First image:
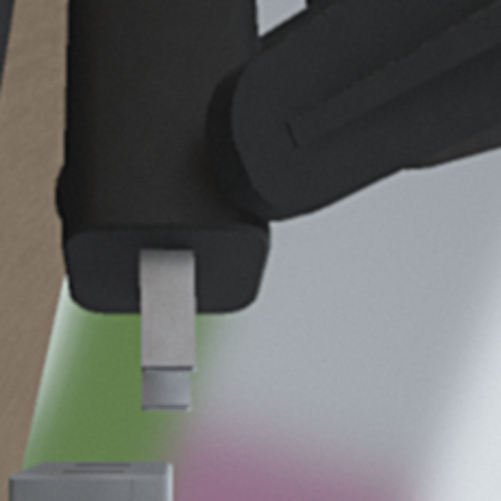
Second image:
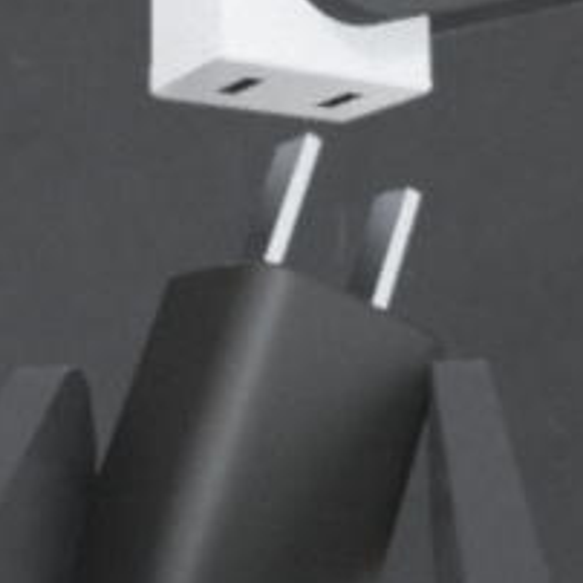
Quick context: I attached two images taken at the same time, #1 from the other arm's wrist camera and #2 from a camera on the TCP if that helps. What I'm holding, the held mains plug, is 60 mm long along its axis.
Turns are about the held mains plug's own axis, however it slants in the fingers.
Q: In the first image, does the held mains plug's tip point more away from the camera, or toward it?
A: toward

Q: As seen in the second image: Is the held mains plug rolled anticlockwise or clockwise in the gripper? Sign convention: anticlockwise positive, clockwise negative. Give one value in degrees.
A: -34

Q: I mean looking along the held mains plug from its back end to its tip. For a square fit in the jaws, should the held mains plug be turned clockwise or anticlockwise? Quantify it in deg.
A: anticlockwise, 34°

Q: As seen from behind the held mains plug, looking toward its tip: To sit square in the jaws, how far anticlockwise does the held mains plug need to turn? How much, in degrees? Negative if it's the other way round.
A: 34

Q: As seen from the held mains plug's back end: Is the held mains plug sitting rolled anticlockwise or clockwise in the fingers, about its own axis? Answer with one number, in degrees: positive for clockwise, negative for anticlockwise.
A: 34
